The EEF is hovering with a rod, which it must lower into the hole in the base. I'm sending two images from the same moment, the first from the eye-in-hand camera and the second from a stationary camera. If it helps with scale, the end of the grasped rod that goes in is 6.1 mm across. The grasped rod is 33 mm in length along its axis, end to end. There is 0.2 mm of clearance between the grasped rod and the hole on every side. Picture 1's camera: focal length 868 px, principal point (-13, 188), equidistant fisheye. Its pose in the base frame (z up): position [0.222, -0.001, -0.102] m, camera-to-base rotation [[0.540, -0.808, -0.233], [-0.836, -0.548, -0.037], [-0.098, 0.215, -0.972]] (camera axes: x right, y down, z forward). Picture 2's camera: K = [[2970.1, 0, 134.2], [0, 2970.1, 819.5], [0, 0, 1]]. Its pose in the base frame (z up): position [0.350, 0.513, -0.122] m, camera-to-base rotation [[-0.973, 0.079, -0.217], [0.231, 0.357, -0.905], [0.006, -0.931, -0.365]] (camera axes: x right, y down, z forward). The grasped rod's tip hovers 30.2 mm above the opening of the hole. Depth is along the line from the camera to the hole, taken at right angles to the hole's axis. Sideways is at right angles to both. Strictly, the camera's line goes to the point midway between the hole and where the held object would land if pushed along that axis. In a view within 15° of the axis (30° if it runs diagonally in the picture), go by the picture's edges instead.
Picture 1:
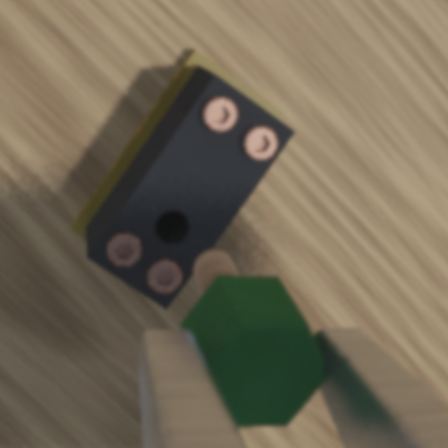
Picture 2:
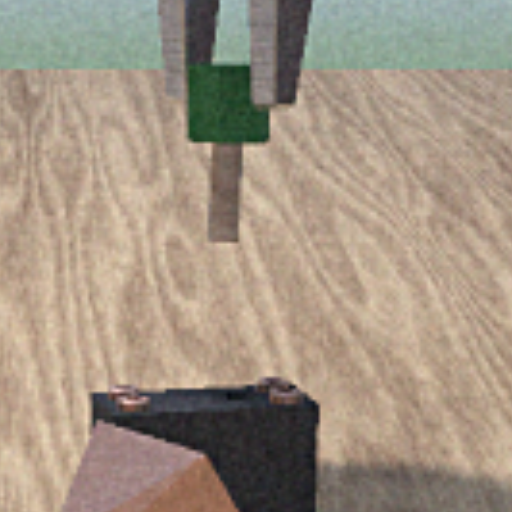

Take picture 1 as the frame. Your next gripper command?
Swing the rod's tail end 6° toward the viewer, pivoting on its tip. Shift the rod 3 mm to the left. Then slide it straight in.
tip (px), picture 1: (213, 267)
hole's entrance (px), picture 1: (172, 227)
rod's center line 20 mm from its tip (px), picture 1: (242, 328)
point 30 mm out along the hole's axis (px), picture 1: (193, 278)
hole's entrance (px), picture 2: (237, 396)
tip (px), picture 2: (222, 241)
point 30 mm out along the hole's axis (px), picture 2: (240, 243)
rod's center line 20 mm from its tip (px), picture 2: (227, 135)
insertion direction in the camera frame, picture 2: [-0.01, 0.93, 0.37]
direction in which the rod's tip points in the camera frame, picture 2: [-0.04, 0.96, 0.27]
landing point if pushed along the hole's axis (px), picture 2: (220, 395)
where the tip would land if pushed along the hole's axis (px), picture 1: (188, 218)
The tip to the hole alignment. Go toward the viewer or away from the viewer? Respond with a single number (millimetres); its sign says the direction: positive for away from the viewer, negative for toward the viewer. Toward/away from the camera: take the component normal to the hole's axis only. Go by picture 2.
-1
